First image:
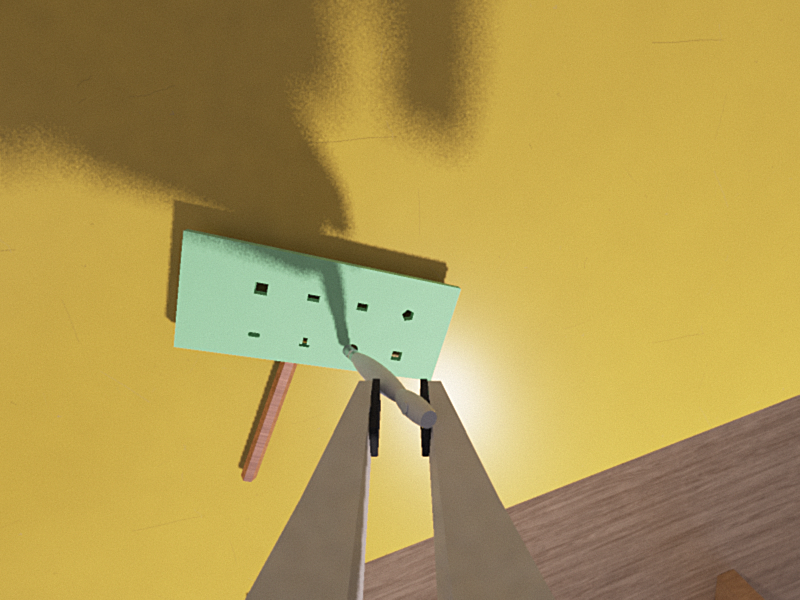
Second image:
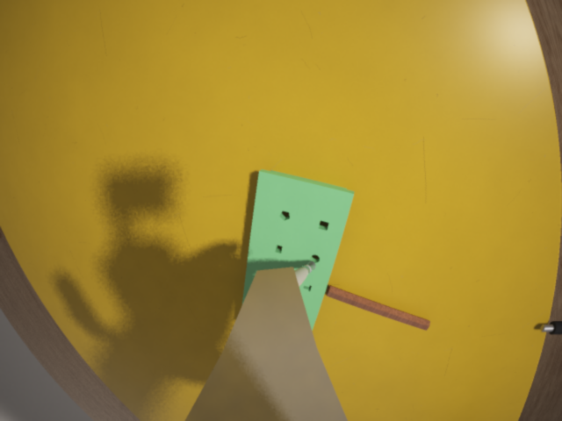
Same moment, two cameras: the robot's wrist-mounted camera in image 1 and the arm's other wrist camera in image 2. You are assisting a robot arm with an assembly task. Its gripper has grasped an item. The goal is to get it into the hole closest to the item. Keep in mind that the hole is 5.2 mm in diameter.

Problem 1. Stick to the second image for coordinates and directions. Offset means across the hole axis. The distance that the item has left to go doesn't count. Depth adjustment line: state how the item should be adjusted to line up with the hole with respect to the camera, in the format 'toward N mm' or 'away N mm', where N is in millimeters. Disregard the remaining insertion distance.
toward 2.4 mm
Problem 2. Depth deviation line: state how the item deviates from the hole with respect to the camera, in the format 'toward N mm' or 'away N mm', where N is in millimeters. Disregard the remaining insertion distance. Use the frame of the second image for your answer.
away 2.4 mm
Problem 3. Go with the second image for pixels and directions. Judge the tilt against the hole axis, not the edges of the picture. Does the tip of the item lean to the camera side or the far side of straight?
It leans to the far side, by 13°.
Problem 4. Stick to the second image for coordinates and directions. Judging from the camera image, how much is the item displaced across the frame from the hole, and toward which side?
0.8 mm toward the left
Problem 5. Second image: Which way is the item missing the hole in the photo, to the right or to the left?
It's missing it to the left.
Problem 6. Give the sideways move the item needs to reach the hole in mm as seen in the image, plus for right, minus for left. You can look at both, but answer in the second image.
+0.8 mm
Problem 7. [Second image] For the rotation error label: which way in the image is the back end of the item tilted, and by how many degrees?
Left, 14°
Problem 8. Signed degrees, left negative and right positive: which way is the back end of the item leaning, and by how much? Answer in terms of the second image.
-14°
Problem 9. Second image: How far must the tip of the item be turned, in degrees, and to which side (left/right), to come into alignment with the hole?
14 degrees, left
